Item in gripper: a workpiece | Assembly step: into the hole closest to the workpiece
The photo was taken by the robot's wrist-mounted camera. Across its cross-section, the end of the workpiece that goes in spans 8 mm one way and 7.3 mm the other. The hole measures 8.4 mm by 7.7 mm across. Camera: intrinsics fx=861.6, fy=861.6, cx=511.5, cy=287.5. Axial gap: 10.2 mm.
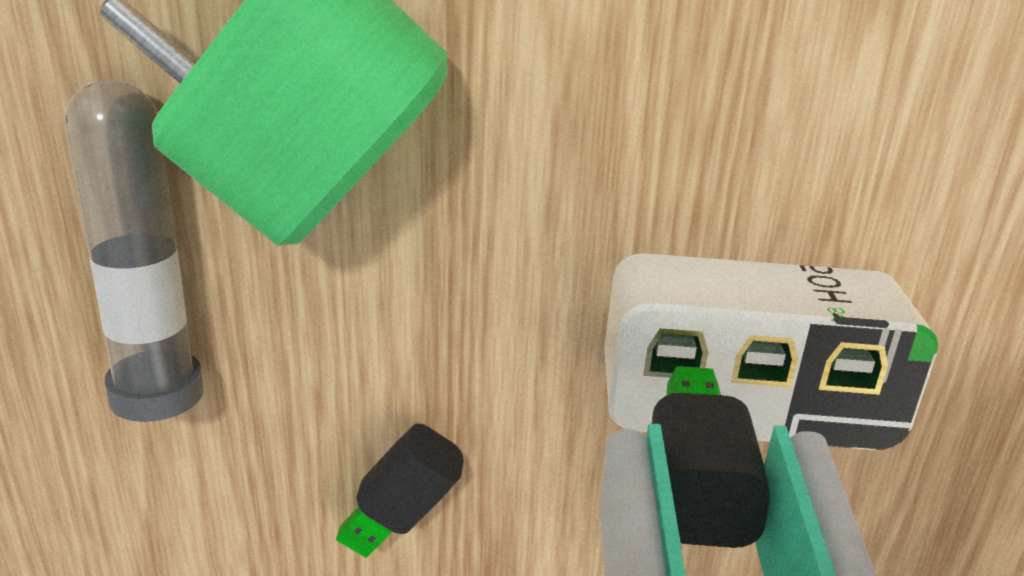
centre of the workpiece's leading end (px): (692, 387)
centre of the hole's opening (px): (677, 354)
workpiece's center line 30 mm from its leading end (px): (712, 504)
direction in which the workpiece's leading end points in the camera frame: [0.11, -0.39, 0.92]
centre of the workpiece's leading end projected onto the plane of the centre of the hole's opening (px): (684, 352)

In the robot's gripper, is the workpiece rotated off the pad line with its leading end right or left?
right

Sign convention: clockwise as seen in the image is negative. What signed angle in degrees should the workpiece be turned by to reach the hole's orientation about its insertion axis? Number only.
-3.2

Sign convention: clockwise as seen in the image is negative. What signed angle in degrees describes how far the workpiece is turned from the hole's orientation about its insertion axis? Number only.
3.2

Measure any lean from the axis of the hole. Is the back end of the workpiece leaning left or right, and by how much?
Left, 1.7°

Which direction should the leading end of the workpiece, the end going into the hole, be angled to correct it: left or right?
left

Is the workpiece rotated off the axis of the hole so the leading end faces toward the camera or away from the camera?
away
